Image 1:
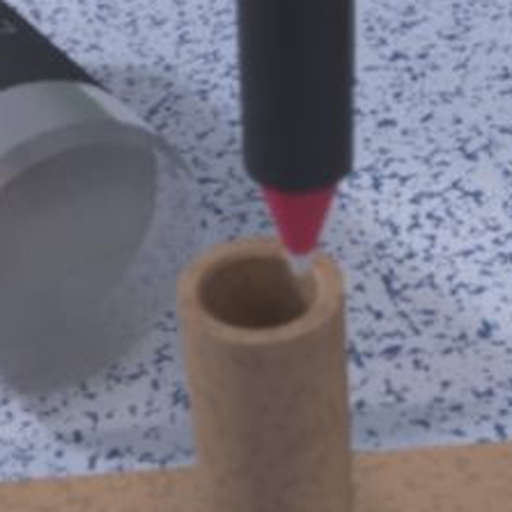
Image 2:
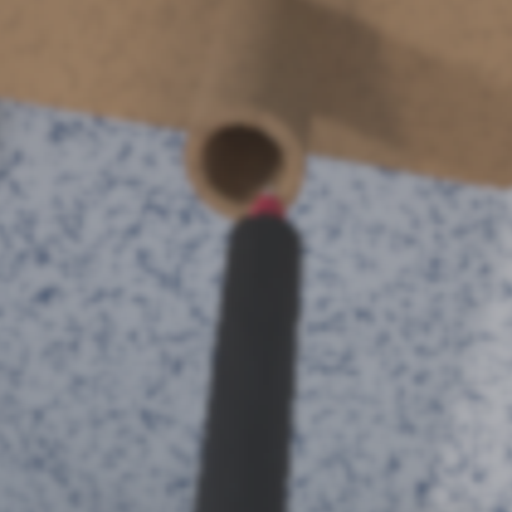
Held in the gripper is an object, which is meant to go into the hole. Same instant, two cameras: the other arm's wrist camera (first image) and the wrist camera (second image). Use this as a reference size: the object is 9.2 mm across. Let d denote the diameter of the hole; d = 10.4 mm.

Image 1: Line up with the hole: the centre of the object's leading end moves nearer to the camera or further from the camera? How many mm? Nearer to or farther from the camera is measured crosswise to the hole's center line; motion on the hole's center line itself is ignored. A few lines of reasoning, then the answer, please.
Image 1: leading end at [300, 272], hole at [260, 287]
Image 2: leading end at [271, 190], hole at [244, 166]
Let g be the gap along the axis, d the offset away from image 1's camera, and s the offset to the right in image 1
s ≈ 3.6 mm
In image 1 it looks 1.0 mm out along the axis: 0.77 g + 0.64 d - 0.01 s = 1.0
In image 2 it looks 1.8 mm out along the axis: 0.45 g - 0.89 d - 0.08 s = 1.8
Solving: g = 2.3 mm, d = -1.2 mm
Answer: 1.2 mm further
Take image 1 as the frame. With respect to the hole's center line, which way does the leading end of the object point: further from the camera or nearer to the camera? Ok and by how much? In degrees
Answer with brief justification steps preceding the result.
Leading end at [300, 272]
20 mm back along its center line: [297, 86]
If it were straight, that would be at [288, 79]
The difference has a component of 6.7 px nearer to the camera
At about 6.9 px/mm, that's 6.7 / 6.9 = 1.0 mm
Its back end leans asin(1.0 / 20) = 3° that way, so its leading end points further from the camera
Answer: 3° further
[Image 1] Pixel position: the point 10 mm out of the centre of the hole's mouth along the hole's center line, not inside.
[252, 197]
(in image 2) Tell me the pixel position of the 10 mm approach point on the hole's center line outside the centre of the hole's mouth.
[236, 206]
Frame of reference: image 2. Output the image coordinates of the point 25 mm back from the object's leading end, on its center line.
[260, 308]
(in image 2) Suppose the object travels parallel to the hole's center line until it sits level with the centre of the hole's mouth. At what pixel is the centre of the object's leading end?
[272, 181]
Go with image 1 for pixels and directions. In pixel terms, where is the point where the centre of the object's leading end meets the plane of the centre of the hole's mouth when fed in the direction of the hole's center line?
[301, 293]
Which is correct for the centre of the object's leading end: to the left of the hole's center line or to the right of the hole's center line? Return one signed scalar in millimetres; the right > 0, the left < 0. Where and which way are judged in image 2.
3.7
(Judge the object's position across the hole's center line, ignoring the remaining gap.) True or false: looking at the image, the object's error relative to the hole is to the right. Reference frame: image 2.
True
